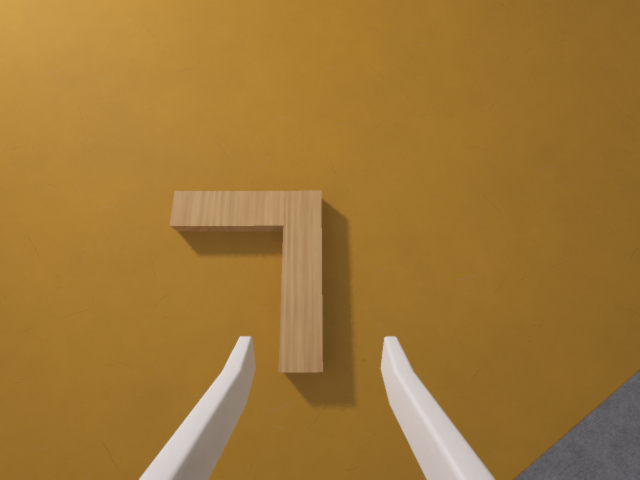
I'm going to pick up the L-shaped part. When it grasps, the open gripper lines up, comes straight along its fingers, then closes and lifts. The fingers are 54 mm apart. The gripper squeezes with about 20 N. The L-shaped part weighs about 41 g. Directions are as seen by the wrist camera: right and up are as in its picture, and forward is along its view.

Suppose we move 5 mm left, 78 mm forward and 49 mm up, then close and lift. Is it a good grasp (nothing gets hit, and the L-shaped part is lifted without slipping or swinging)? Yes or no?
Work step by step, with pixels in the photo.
Open fingertips: (273, 238) and (351, 239)
Their height above the table: 15 mm
Way in: clear.
The fingers overlap it by 5 mm from their tips.
Width at the pads: 26 mm
Once gripped, the pads press on it head-on.
Weight: about 41 g
Center of mass: (272, 248)
The pads can hold that.
Answer: Yes
